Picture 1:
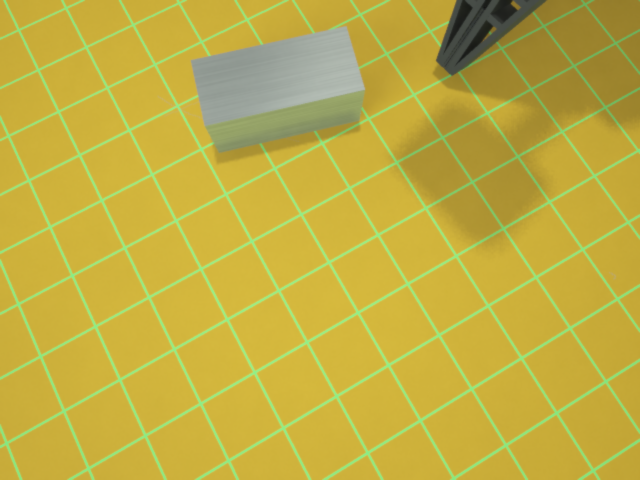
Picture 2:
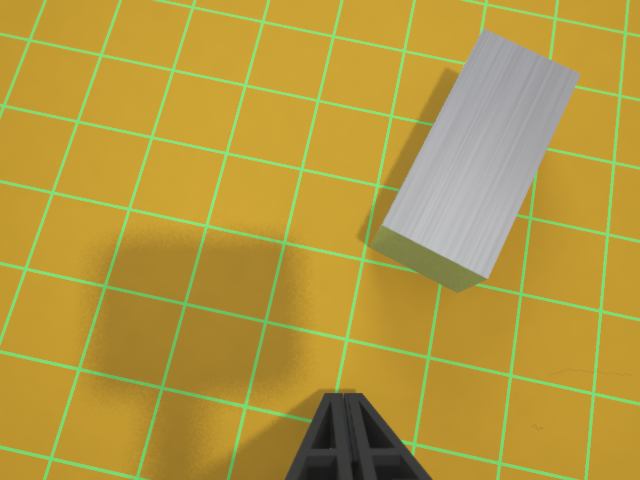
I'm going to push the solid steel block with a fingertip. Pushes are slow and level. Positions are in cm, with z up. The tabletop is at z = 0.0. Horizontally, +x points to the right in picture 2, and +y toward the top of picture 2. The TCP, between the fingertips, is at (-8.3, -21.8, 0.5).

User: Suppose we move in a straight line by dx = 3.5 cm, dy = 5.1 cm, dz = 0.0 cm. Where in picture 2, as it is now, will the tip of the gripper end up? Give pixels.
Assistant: (464, 229)

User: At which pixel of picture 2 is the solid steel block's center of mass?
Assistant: (470, 164)

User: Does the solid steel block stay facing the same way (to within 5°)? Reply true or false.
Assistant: false
